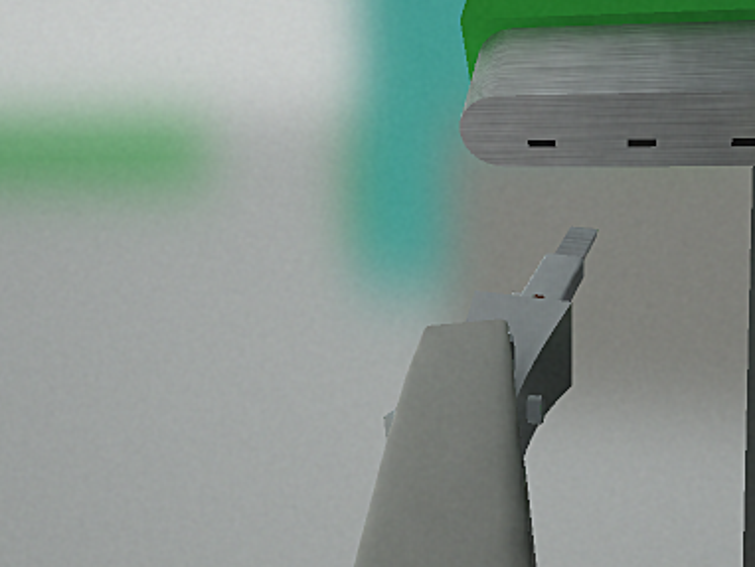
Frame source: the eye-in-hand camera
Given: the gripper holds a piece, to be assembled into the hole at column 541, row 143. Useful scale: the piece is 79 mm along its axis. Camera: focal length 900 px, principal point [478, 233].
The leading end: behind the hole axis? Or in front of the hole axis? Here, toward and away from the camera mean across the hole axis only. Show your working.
Leading end at [584, 230], hole at [541, 143]
Gap along the axis ≈ 28.5 mm
Pushed straight in, it lands at [593, 143]
Its miss has a component of 6.6 px toward the viewer
Scale that way ≈ 3.46 px/mm
Offset = 6.6 / 3.46 = 1.9 mm
=> In front

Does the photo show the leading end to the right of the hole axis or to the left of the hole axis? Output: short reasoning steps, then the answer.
Leading end at [584, 230], hole at [541, 143]
Gap along the axis ≈ 28.5 mm
Pushed straight in, it lands at [593, 143]
Its miss has a component of 50.7 px to the right
Scale that way ≈ 4.42 px/mm
Offset = 50.7 / 4.42 = 11.5 mm
=> Right

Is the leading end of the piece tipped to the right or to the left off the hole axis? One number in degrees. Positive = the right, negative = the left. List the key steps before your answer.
Leading end at [584, 230]
30 mm back along its center line: [545, 299]
If it were straight, that would be at [572, 345]
The difference has a component of 33.6 px to the left
At about 5.66 px/mm, that's 33.6 / 5.66 = 5.9 mm
Its tail end leans asin(5.9 / 30) = 11° that way, so its leading end points to the right
=> 11

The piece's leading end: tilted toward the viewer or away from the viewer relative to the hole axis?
Away

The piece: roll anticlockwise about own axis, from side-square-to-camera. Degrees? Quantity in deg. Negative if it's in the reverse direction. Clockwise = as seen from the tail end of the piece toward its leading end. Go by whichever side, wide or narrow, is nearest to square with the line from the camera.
26

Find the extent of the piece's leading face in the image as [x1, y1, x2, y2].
[570, 226, 597, 234]

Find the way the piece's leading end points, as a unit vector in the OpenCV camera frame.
[0.33, -0.41, 0.85]

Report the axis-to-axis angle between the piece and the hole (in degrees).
21

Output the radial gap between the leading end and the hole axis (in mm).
11.6
